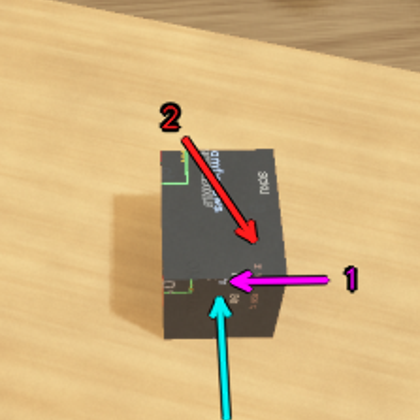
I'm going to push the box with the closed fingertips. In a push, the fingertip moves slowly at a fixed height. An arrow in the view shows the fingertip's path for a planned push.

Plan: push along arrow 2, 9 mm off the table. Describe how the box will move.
It slides, and turns clockwise by about 40° (seen from above).
